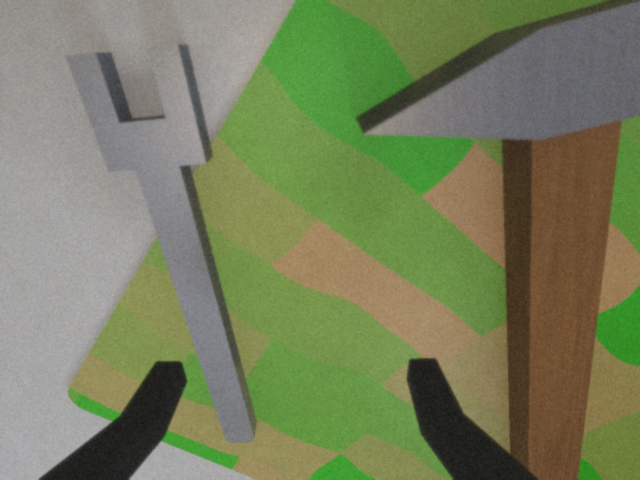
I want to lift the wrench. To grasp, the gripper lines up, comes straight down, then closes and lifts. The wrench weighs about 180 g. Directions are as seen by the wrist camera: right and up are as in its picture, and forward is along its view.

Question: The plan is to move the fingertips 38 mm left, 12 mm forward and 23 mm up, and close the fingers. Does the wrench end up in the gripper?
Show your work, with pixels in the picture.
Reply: Open fingertips: [91, 293] and [292, 290]
Their height above the table: 14 mm
Way in: clear.
Between the pads: nothing. They close 5 mm short of it.
Answer: No
